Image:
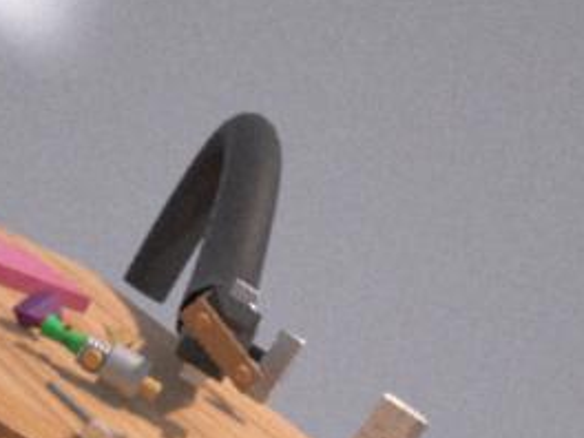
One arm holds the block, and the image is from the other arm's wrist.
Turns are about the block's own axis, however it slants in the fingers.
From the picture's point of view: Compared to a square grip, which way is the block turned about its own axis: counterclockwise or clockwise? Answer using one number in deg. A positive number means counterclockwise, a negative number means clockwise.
-19
